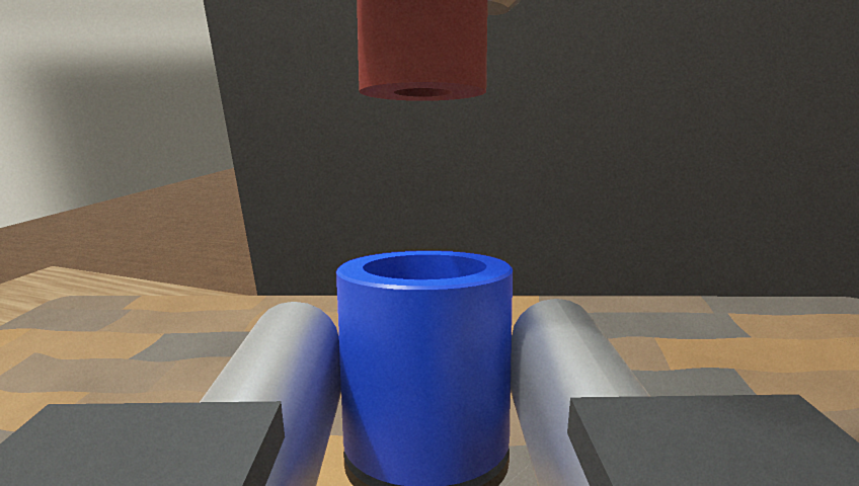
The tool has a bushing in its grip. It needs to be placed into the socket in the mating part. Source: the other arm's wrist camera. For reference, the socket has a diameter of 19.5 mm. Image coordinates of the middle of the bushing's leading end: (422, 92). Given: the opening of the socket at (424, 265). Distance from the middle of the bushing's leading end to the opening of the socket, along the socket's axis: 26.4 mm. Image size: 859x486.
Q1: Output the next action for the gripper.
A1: It's lined up and straight, so push it straight in.
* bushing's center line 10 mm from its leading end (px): (422, 21)
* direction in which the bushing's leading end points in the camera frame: [0.00, 0.99, 0.15]
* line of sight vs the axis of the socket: 78.4 degrees
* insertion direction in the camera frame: [0.01, 0.99, 0.16]
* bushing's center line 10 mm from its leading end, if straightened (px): (422, 21)
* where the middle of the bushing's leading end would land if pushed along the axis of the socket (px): (424, 265)
